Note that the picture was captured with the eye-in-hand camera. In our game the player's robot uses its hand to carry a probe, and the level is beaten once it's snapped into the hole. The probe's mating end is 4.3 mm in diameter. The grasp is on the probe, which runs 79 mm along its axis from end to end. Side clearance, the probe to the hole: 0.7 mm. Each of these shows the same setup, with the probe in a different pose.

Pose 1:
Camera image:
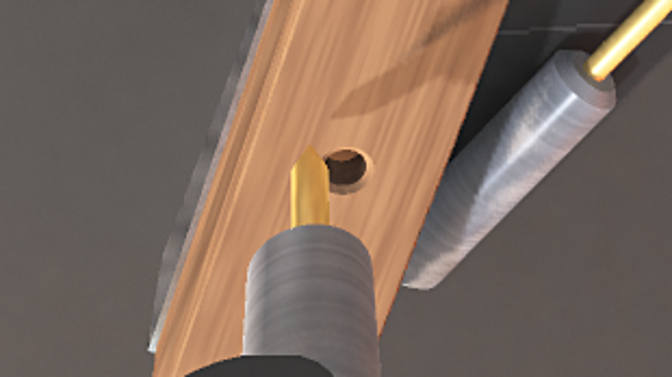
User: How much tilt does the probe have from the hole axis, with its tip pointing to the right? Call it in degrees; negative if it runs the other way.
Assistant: 1
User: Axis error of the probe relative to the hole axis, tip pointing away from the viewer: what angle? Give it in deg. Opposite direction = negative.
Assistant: 0
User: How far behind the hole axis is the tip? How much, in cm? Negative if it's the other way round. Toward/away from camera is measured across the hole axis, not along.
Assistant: -0.68
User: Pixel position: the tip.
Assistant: [309, 147]

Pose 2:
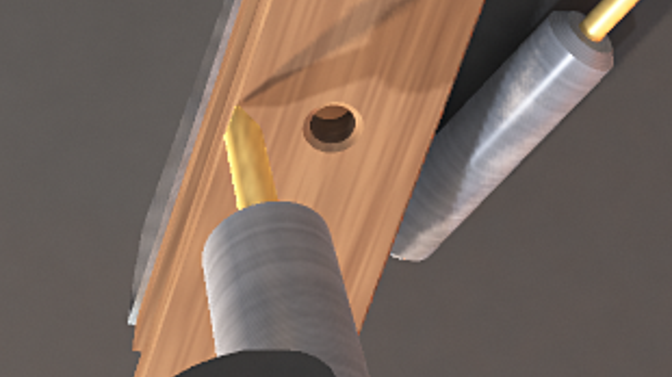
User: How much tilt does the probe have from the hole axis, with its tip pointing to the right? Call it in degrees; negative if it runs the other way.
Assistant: -6
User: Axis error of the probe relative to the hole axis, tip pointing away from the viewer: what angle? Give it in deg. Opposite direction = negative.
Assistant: -7
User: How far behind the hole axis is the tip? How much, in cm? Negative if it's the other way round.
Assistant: -0.42
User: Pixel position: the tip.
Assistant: [237, 107]

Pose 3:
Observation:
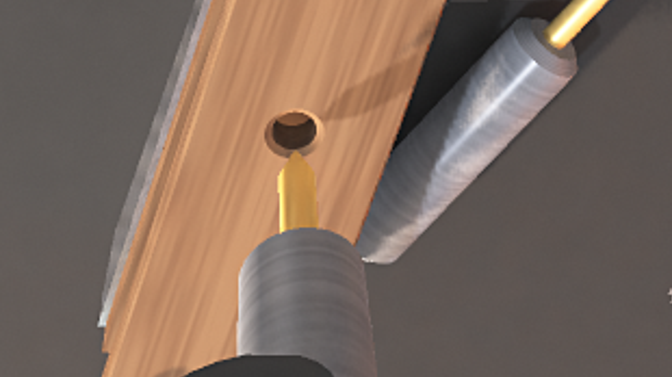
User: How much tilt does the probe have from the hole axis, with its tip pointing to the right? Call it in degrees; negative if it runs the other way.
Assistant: 0
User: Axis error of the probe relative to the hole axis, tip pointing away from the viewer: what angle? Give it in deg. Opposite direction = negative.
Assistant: 0
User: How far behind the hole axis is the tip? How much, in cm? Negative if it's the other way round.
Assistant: 0.00
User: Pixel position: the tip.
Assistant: [295, 153]

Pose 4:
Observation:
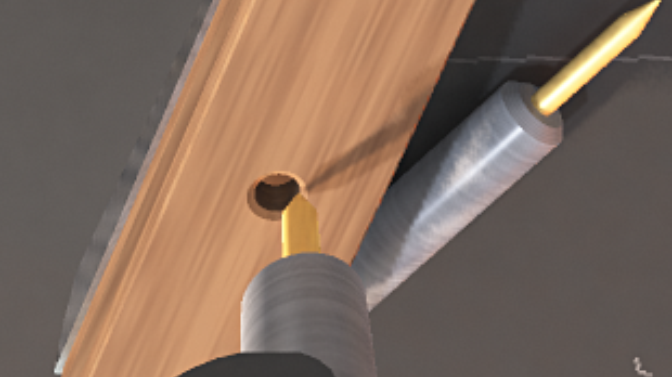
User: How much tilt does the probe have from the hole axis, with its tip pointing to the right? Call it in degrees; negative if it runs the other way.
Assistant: 0
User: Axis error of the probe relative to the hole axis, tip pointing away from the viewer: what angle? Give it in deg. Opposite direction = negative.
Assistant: 5
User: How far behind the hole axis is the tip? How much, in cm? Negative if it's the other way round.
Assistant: 0.01
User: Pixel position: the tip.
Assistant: [298, 195]

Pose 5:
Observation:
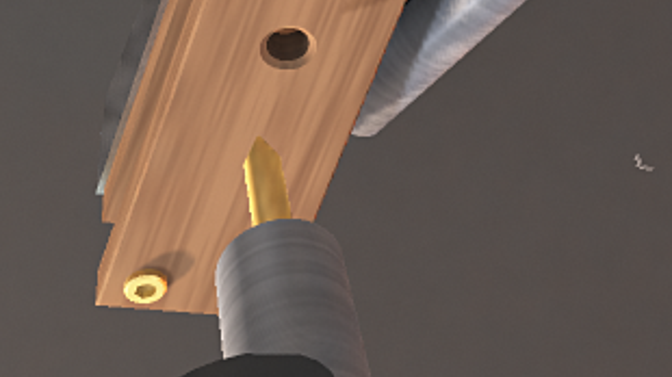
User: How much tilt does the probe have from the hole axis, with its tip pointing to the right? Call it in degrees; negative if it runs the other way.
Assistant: -3
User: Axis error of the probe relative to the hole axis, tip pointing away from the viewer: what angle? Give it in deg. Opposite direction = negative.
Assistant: 8
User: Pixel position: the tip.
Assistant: [258, 138]
